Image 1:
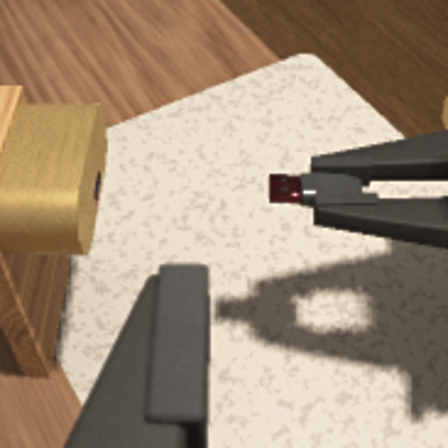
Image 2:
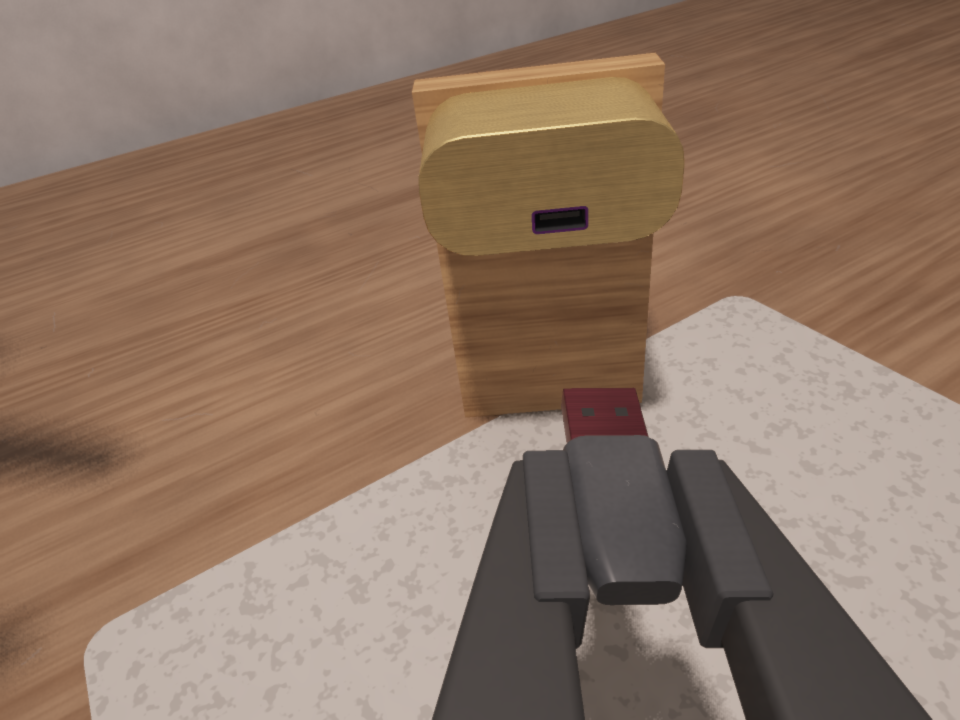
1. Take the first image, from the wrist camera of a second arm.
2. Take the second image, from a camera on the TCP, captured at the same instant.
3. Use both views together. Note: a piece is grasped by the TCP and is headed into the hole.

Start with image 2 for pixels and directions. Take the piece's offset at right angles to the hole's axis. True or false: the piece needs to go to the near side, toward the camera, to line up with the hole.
False

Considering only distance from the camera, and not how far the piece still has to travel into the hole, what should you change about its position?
Move it farther from the camera

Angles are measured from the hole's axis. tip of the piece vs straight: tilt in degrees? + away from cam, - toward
-3°

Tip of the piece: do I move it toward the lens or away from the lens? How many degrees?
Away from the lens, 3°

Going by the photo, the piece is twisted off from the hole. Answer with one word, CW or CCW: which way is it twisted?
CW

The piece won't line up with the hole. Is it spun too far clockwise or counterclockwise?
It's spun 6° too far clockwise.
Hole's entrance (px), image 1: [97, 186]
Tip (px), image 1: [268, 188]
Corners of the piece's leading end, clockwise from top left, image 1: [268, 173], [269, 194], [268, 203], [267, 182]
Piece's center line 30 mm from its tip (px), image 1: [347, 191]
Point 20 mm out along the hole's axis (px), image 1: [148, 187]
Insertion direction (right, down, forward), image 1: [-1.00, -0.01, 0.01]
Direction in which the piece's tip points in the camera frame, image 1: [-1.00, -0.04, -0.03]
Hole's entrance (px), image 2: [560, 220]
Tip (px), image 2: [597, 396]
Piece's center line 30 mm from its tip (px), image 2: [631, 556]
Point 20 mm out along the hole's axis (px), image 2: [569, 261]
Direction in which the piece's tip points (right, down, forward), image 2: [-0.01, -0.66, 0.75]
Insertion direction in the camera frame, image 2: [-0.01, -0.62, 0.78]
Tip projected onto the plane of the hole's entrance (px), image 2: [557, 218]
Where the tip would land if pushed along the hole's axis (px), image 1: [96, 186]

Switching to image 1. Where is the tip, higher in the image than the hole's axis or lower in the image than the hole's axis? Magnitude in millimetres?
0.0 mm

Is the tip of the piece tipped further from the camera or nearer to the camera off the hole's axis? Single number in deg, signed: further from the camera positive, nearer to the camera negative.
-2
